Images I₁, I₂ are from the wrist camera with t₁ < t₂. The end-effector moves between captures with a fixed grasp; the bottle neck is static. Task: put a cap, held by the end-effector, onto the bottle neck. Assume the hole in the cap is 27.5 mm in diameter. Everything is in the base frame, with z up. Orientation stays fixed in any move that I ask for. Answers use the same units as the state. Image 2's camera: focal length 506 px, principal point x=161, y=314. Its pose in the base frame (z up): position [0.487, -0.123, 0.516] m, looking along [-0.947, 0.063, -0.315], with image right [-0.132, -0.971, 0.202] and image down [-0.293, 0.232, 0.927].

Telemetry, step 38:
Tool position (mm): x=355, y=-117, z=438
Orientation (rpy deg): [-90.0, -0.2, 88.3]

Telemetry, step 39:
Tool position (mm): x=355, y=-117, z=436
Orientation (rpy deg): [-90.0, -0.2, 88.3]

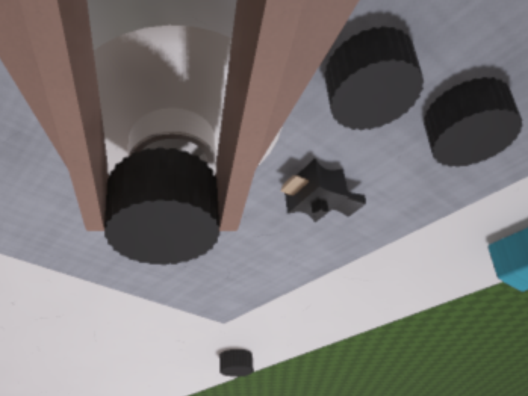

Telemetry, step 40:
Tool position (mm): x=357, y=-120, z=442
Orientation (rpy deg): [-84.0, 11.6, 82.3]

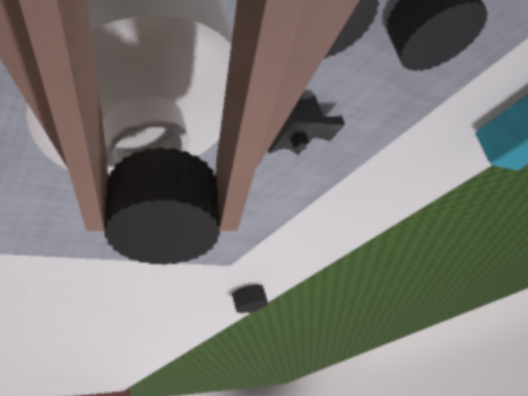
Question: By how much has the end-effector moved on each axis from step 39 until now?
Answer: x=2, y=-3, z=6
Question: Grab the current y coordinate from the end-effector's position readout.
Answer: -120
